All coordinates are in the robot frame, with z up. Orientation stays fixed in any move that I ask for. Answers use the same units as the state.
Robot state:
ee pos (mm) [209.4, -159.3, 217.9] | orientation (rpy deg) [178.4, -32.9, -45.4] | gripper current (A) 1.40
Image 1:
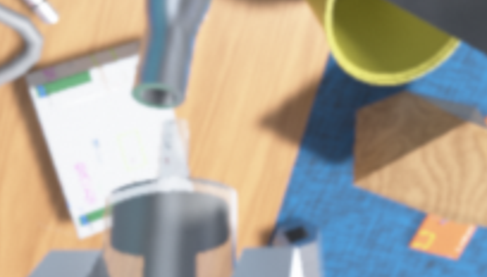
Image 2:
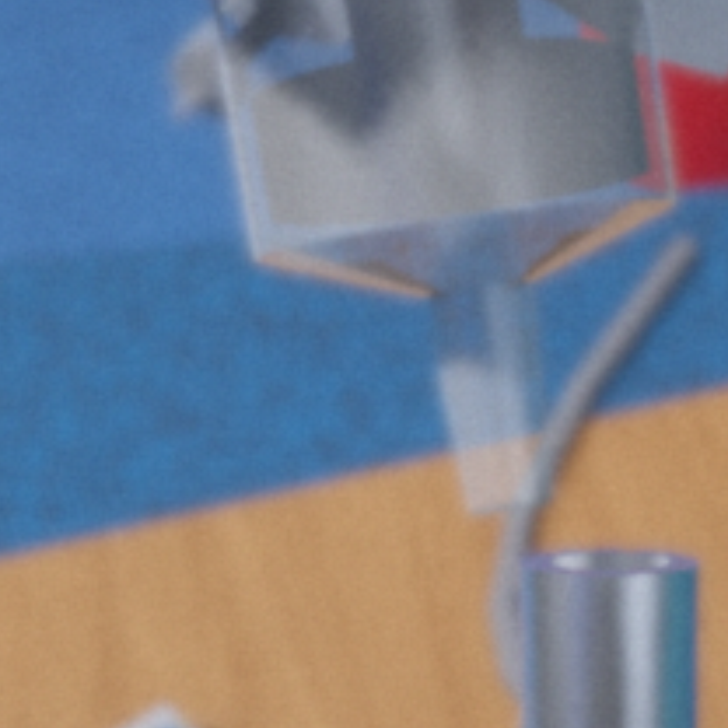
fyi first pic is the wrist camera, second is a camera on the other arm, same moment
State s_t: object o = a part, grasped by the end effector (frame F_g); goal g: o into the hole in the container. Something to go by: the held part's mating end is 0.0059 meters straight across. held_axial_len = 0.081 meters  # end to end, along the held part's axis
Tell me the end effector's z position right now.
217.9
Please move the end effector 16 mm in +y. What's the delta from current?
[0.0, 16.0, 0.0]
